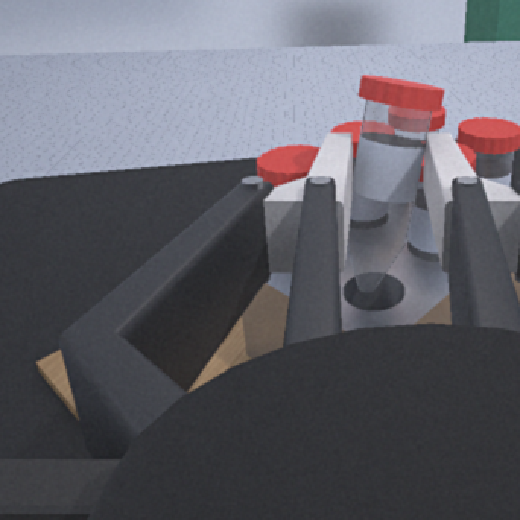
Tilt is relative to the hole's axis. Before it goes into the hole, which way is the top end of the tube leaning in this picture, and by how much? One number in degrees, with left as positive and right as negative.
-10°
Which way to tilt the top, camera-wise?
Toward the camera.
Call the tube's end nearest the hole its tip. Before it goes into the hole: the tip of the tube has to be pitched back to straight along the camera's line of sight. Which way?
Away from the lens
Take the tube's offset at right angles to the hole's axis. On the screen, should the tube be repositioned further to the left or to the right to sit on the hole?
It should be repositioned further to the right.
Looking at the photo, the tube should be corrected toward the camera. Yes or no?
No
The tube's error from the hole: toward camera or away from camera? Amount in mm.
Toward camera, 2 mm.
